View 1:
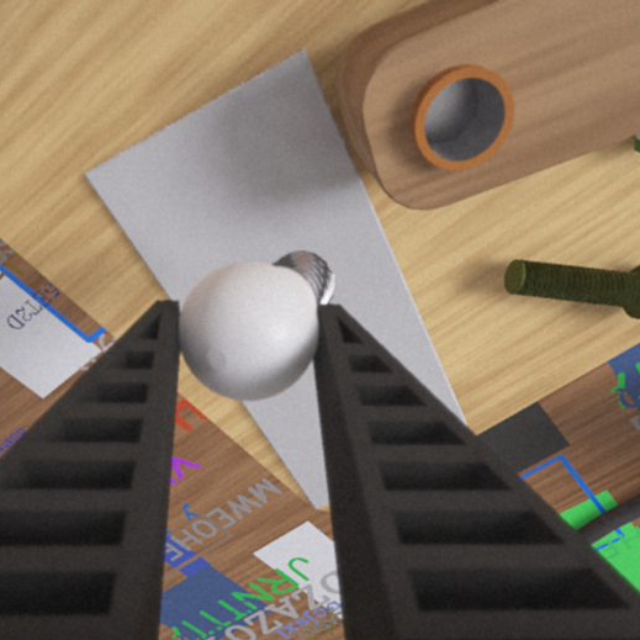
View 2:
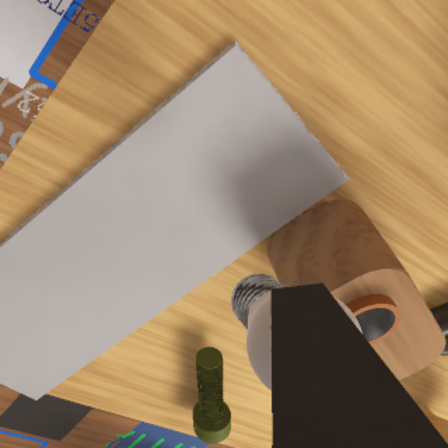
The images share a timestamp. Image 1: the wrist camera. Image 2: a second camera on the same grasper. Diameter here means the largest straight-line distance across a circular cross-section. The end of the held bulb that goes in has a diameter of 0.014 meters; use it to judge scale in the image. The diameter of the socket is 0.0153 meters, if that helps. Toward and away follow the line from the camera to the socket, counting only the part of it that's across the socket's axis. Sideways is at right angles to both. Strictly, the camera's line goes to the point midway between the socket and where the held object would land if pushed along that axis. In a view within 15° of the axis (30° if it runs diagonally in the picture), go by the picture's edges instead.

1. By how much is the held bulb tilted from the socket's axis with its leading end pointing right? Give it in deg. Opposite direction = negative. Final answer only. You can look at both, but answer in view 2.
-13

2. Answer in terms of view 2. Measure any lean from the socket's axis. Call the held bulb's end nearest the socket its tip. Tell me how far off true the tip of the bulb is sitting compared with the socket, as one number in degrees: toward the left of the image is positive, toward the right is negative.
13°

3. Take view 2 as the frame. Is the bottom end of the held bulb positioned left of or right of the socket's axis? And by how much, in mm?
left, 23.8 mm

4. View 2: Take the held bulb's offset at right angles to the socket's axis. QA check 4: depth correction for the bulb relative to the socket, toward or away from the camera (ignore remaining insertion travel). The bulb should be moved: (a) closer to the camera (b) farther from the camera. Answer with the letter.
b

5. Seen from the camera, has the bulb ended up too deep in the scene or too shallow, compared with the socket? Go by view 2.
Too shallow

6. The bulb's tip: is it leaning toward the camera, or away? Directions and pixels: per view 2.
away

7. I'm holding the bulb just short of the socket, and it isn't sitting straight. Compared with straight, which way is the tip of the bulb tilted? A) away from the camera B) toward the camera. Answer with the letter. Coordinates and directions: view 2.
A
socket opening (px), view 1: [464, 121]
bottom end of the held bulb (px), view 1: [304, 281]
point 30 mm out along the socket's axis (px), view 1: [534, 167]
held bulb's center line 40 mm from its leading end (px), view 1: [219, 357]
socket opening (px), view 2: [369, 325]
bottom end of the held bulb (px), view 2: [255, 298]
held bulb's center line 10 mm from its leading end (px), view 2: [270, 311]
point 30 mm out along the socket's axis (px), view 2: [422, 417]
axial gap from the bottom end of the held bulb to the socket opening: 3.0 mm
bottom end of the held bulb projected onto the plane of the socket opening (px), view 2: [252, 289]
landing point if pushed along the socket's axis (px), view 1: [303, 274]

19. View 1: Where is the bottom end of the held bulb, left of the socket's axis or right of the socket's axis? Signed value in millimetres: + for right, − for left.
-29.3

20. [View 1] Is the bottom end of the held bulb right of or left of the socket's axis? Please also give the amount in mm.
left, 29.3 mm
